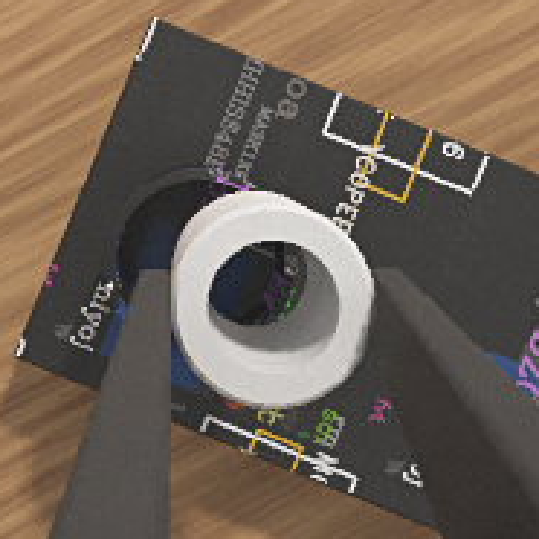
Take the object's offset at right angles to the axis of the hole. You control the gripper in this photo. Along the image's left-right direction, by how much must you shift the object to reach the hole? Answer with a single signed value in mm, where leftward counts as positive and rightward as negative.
+9 mm

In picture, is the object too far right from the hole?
Yes
